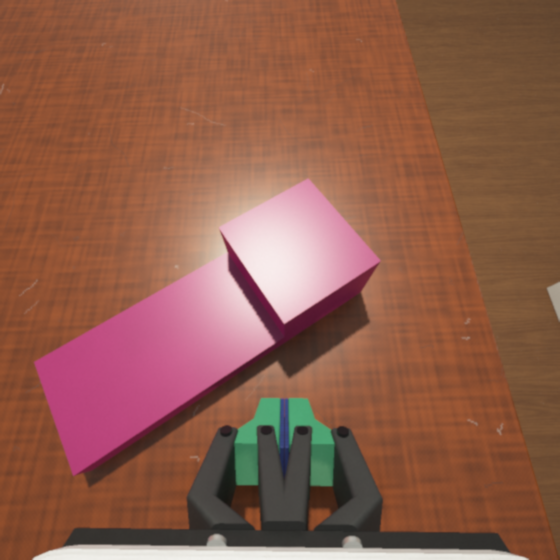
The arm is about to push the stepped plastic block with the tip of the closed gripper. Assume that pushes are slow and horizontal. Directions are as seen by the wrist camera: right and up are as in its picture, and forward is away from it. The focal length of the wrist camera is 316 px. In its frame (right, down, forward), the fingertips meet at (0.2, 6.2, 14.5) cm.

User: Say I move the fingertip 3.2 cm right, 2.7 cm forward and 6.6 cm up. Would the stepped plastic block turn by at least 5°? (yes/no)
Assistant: yes
